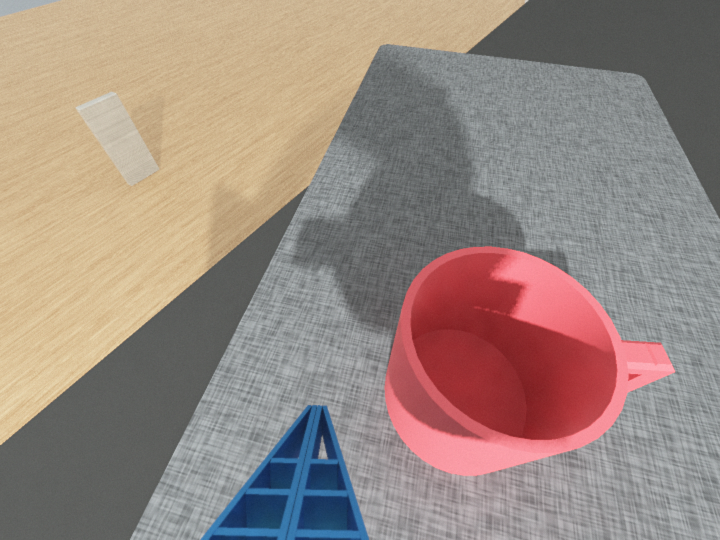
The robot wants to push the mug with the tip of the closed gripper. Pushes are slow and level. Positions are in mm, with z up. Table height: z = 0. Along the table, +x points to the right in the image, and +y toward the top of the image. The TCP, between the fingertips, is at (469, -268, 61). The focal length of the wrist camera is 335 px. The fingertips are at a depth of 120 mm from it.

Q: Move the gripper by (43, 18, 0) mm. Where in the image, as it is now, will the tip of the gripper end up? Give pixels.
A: (429, 371)

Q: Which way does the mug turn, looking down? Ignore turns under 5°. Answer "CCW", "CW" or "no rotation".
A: no rotation
